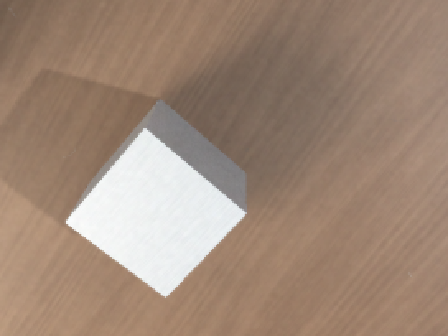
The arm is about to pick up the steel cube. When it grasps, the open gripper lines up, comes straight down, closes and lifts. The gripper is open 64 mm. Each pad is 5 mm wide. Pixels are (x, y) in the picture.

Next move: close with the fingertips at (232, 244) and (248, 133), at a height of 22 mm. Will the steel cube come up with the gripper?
No.
